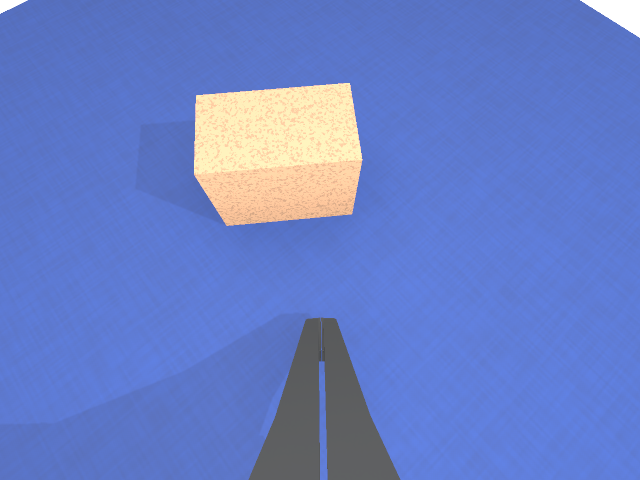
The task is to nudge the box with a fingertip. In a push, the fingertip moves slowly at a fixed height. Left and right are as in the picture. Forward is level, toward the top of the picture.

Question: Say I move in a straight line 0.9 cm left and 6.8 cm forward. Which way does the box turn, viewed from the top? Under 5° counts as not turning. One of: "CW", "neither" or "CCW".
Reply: CCW

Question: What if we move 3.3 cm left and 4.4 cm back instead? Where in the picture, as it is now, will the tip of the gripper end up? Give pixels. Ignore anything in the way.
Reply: [230, 445]

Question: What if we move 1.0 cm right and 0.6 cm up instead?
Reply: [345, 320]

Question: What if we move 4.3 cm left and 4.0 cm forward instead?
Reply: [224, 231]
